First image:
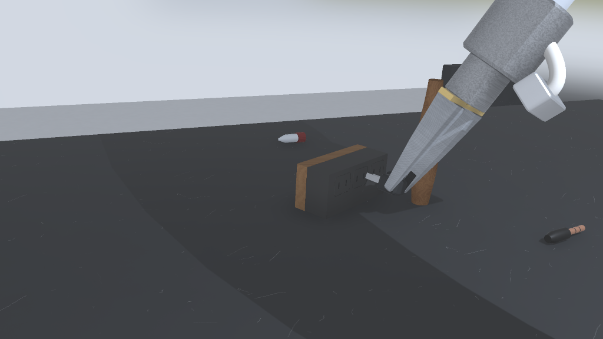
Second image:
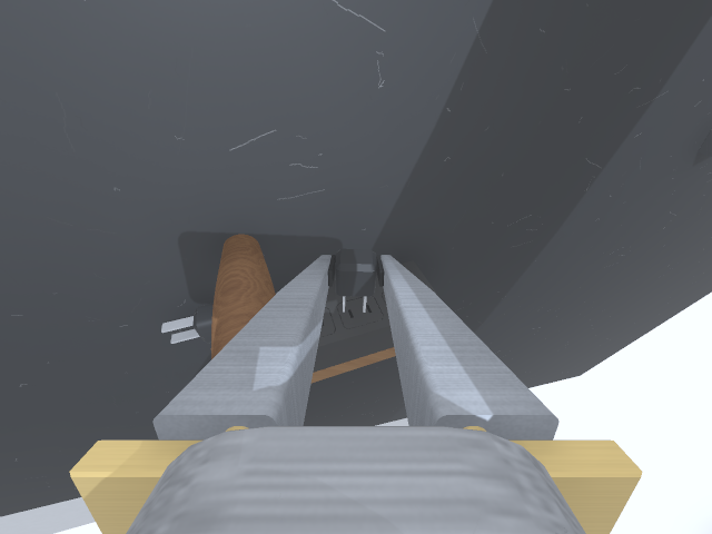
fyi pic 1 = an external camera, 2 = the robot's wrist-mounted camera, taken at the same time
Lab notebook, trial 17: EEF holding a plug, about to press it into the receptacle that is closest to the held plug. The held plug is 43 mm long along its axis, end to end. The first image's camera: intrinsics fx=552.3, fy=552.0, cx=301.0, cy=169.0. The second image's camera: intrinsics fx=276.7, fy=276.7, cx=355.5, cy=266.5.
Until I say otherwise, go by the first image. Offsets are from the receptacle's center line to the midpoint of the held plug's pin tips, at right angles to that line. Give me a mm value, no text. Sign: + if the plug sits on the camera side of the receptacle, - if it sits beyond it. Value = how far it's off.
-3.6

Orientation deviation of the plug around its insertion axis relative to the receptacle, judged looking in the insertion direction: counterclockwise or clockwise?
clockwise

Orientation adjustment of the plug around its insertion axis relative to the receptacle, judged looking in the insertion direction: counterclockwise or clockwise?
counterclockwise

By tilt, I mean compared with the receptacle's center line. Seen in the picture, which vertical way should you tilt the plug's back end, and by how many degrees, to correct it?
Up, 3°

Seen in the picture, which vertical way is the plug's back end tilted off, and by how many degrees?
Down, 3°

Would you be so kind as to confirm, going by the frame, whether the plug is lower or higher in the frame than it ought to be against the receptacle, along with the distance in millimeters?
Higher, 4.6 mm

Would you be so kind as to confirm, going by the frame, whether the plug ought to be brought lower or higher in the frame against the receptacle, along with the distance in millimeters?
Lower, 4.6 mm
